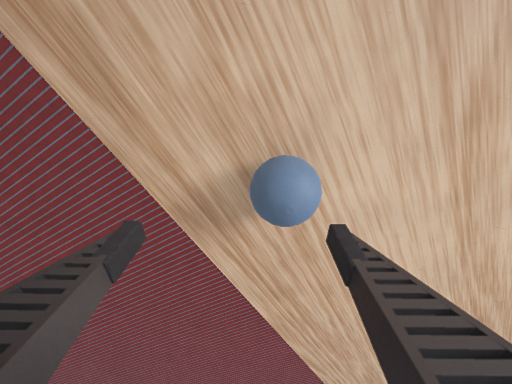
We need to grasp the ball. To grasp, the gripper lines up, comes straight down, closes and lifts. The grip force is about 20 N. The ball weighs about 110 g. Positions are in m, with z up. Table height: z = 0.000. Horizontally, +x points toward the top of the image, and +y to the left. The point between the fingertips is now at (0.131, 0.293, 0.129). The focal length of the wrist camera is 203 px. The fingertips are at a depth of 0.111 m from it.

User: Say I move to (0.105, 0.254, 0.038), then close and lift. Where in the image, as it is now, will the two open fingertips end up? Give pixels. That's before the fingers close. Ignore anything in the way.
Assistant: (234, 192) and (334, 194)

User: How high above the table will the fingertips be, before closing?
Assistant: 0.038 m

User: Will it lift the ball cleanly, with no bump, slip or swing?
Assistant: Yes.

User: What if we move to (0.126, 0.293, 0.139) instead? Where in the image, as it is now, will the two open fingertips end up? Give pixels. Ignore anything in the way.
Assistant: (137, 249) and (331, 252)

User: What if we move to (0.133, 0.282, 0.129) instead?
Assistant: (164, 226) and (348, 229)
